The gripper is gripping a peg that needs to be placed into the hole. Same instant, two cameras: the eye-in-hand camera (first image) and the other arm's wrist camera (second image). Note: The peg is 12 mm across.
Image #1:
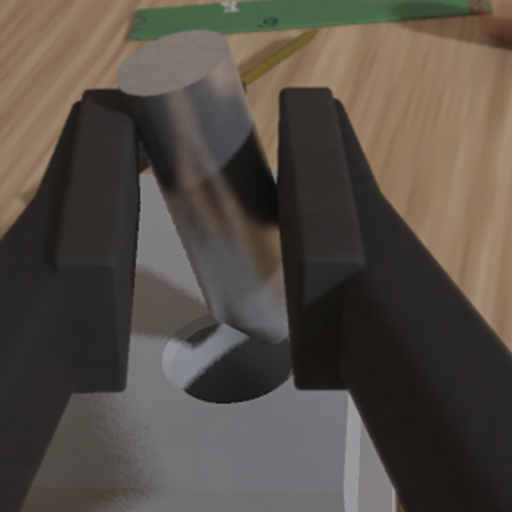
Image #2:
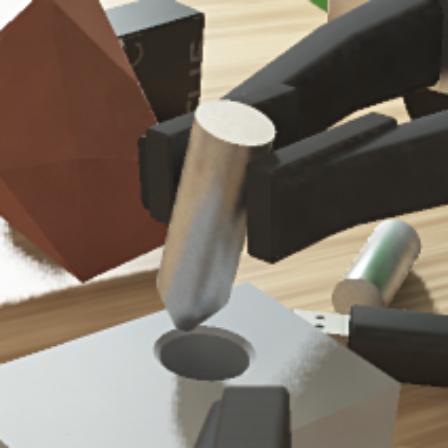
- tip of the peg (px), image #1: (273, 334)
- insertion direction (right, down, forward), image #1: [0.11, 0.83, 0.55]
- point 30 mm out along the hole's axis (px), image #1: (200, 139)
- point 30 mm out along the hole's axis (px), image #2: (217, 183)
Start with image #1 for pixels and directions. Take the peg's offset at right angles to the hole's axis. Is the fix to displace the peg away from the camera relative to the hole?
Yes
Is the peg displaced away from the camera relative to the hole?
No
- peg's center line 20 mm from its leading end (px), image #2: (209, 223)
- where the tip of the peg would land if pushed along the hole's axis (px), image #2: (183, 338)
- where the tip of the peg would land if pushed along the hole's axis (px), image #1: (275, 351)
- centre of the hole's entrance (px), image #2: (205, 352)
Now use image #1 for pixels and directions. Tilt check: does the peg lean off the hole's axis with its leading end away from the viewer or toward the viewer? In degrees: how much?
away, 1 deg
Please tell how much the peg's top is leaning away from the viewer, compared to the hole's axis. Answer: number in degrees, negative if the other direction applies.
-1
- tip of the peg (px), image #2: (184, 324)
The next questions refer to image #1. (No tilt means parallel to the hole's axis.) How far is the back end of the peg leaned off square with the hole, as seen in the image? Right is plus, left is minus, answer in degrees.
-10°
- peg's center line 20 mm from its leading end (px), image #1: (224, 201)
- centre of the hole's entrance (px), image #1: (231, 354)
